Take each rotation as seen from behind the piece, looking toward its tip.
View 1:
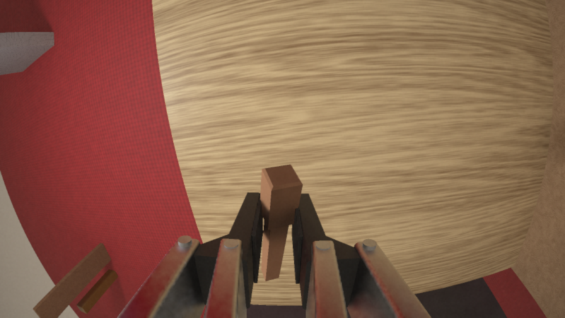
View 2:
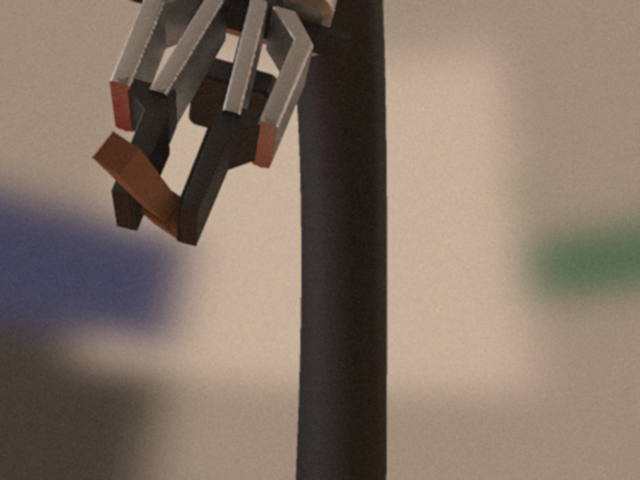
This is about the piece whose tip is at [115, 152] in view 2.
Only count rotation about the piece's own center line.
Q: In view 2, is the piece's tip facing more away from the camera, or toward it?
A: Toward

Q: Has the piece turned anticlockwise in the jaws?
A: Yes

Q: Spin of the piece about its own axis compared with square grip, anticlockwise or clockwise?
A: Anticlockwise
